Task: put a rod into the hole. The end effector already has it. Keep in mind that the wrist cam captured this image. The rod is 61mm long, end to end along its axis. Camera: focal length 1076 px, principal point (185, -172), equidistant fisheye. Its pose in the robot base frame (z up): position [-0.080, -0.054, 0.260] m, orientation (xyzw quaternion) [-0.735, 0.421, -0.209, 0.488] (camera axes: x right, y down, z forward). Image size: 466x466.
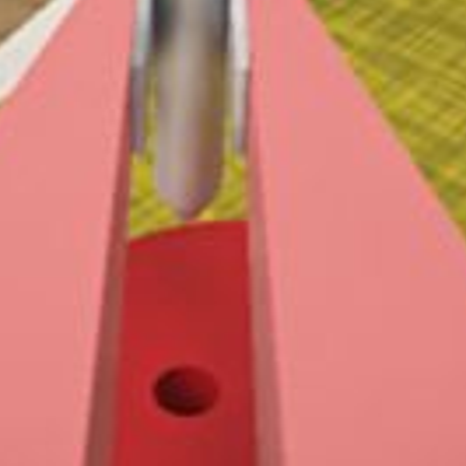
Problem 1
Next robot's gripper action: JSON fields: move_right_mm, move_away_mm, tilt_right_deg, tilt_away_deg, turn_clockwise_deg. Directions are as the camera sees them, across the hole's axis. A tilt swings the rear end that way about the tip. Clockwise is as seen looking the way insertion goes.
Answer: {"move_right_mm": 0.5, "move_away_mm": 0.4, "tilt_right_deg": 0, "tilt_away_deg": 0, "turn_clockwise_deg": 0}

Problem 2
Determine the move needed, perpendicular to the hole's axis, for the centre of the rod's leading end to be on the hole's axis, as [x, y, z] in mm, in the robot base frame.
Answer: [0.6, -0.2, -0.1]

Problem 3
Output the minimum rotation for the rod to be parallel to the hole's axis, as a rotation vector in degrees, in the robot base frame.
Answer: [0, 0, 0]

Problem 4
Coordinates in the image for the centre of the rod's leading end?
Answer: (188, 212)

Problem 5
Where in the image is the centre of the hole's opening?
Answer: (186, 391)

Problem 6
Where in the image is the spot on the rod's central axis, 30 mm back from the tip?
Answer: (190, 49)

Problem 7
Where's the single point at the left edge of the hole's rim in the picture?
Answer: (152, 390)

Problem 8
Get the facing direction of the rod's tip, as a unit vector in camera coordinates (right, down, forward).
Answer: [-0.01, 0.93, 0.38]

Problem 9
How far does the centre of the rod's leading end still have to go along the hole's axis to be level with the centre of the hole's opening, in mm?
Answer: 44.8 mm

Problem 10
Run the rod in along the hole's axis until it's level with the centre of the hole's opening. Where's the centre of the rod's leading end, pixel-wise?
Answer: (183, 392)

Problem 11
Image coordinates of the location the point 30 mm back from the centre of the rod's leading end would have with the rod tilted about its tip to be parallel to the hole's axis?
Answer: (192, 49)
